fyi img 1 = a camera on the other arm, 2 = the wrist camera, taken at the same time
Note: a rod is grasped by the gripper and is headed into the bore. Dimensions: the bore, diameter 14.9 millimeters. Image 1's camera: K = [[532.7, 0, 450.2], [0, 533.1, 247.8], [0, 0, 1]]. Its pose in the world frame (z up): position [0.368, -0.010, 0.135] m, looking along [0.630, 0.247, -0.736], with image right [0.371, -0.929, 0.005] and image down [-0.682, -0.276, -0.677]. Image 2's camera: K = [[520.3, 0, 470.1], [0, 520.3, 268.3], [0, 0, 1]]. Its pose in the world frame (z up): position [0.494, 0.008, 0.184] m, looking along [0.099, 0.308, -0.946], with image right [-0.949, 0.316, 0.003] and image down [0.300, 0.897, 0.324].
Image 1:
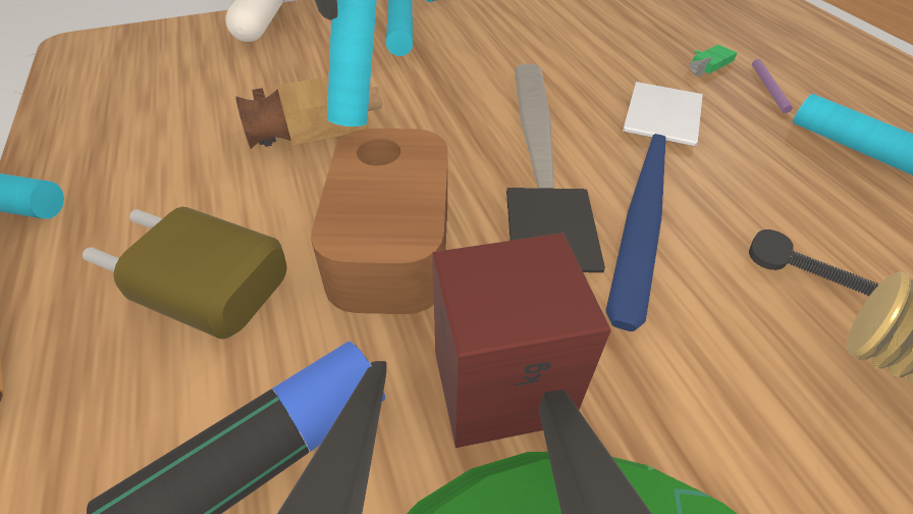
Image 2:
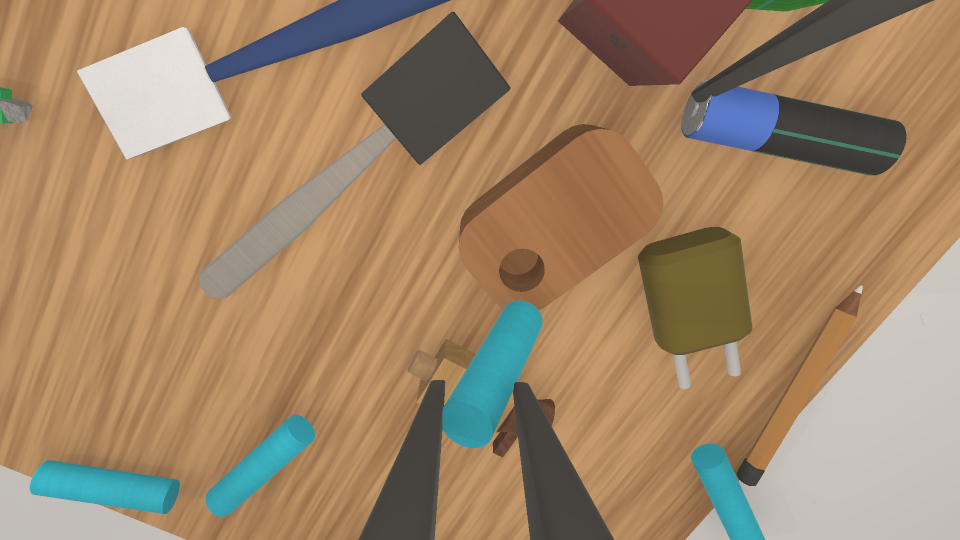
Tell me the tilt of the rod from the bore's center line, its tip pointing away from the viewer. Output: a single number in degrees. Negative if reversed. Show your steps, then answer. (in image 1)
If it were straight, the rod would be seen about 57° from end-on
It's seen about 74° from end-on
Its tail end leans 74 - 57 = 17° away from the viewer, so its tip points toward the viewer
Answer: -17
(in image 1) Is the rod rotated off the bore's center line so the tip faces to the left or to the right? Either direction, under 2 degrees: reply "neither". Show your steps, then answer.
Tip at x=347, y=120
30 mm back along its center line: x=352, y=27
If it were straight, that would be at x=333, y=35
The difference has a component of 20.1 px to the right
At about 3.27 px/mm, that's 20.1 / 3.27 = 6.1 mm
Its tail end leans asin(6.1 / 30) = 12° that way, so its tip points to the left
Answer: left
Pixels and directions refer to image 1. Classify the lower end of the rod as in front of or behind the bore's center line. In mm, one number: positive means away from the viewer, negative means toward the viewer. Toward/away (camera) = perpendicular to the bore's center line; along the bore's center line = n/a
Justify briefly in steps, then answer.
Image 1: tip at x=347, y=120, bore at x=378, y=151
Image 2: tip at x=522, y=319, bore at x=521, y=270
Let g be the gap along the axis, d the offset away from image 1's camera, and s the offset to the right in image 1
s ≈ -9.1 mm
In image 1 it looks 11.6 mm out along the axis: 0.8 g + 0.6 d + 0.02 s = 11.6
In image 2 it looks -4.4 mm across the axis (right is positive): -0.83 d - 0.56 s = -4.4
Solving: g = 6.1 mm, d = 11.4 mm
Answer: 11.4
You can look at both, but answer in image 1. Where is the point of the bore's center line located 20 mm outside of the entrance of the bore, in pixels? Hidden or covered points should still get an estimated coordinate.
x=372, y=100
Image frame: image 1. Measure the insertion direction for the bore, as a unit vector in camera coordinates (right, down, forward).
[-0.01, 0.68, 0.74]
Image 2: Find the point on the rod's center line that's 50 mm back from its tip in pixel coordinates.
x=469, y=418
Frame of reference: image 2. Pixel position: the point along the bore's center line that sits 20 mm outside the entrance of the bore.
x=528, y=293
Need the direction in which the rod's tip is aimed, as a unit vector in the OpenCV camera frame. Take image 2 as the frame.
[0.34, -0.40, 0.85]
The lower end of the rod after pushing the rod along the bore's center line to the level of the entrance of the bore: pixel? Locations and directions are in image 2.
x=520, y=311
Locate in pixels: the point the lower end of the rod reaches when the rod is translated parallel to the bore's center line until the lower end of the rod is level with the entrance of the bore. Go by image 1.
x=349, y=135
